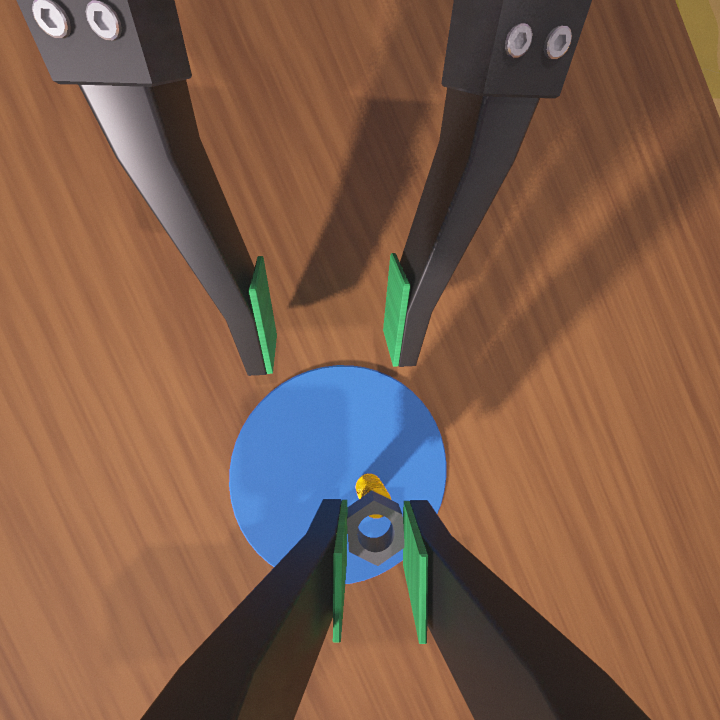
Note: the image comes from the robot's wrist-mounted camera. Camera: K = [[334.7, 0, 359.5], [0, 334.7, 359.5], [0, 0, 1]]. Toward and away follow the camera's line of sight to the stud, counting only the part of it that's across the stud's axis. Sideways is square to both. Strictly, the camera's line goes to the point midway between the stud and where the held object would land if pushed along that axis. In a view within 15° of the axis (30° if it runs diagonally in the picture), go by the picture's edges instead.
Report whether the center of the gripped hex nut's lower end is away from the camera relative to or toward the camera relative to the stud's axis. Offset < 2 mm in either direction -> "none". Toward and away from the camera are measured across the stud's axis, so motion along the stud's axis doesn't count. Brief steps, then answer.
Leading end at (373, 520), stud at (377, 503)
Gap along the axis ≈ 3.7 mm
Pushed straight on, it lands at (371, 515)
Its miss has a component of 8.1 px away from the camera
Scale that way ≈ 2.55 px/mm
Offset = 8.1 / 2.55 = 3.2 mm
Final answer: Away
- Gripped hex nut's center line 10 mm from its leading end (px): (375, 533)
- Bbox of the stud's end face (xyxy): [362, 488, 391, 519]
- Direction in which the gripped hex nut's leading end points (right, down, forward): [-0.03, 0.04, 1.00]
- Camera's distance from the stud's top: 14.1 cm
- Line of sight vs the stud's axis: 25 deg
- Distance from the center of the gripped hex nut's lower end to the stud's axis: 4.9 mm
